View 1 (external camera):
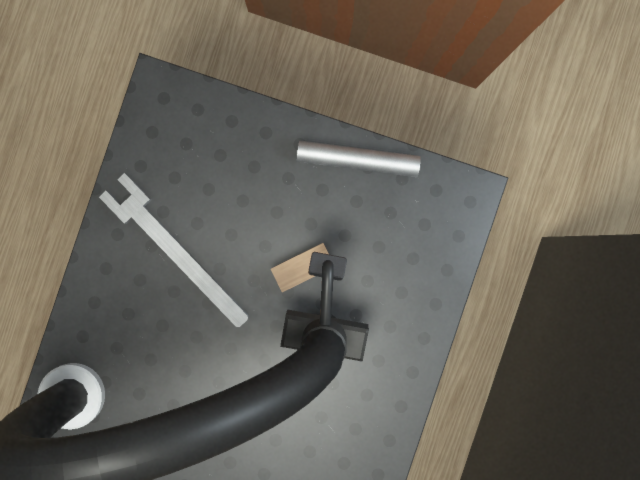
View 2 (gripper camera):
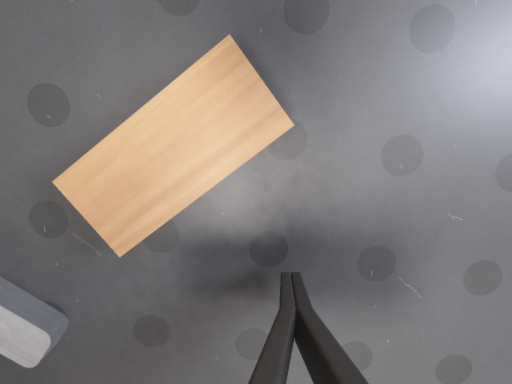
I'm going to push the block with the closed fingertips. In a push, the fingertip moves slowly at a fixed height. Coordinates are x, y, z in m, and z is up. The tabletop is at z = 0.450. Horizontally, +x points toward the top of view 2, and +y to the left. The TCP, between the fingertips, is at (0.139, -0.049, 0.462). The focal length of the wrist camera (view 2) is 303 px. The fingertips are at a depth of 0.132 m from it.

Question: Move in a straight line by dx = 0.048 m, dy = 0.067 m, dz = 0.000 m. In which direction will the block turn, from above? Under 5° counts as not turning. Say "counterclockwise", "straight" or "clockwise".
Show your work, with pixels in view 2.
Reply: The push goes from (289, 288) to (126, 177).
In view 2, it goes mostly left.
The center of mass is at (179, 151).
The push's line passes below the center of mass.
Pushing left, below the center of mass, turns it clockwise.
Answer: clockwise
